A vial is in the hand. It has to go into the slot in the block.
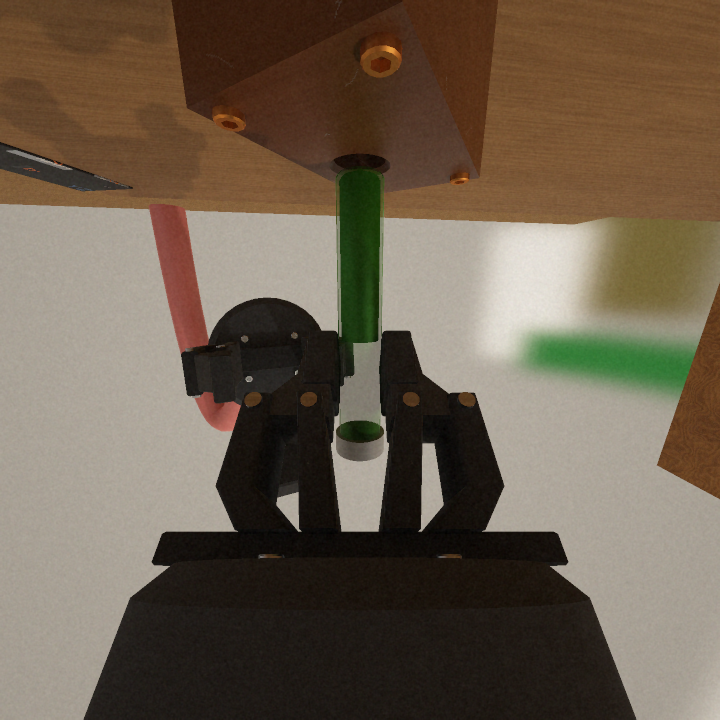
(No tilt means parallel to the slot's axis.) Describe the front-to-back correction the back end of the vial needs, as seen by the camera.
Leaning away from the camera
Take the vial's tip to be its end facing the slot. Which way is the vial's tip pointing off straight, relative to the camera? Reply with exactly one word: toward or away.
away
